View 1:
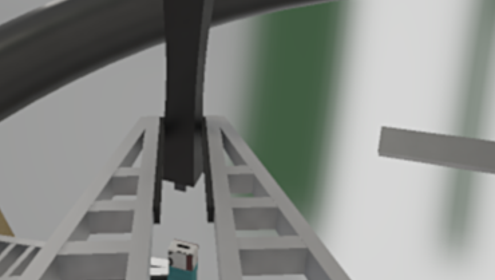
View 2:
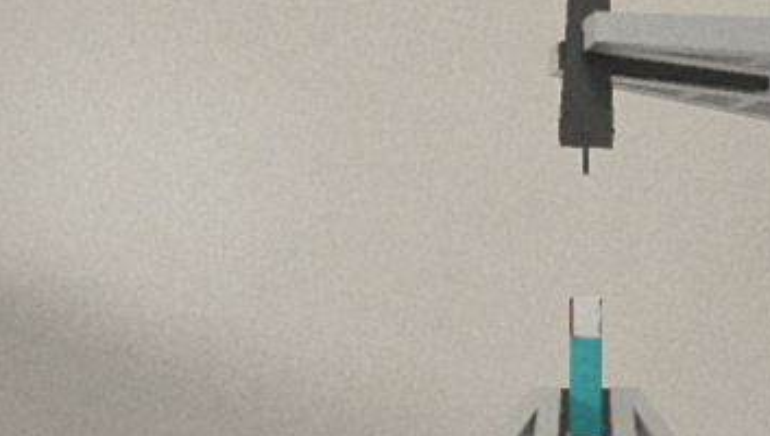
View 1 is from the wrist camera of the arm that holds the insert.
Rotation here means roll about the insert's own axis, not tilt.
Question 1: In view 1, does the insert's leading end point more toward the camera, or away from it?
away
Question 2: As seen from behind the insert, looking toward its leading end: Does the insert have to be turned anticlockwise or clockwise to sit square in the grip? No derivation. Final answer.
anticlockwise
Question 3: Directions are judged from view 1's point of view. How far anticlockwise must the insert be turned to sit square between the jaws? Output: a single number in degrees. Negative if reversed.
21
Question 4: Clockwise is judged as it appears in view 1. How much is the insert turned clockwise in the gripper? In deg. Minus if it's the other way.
21
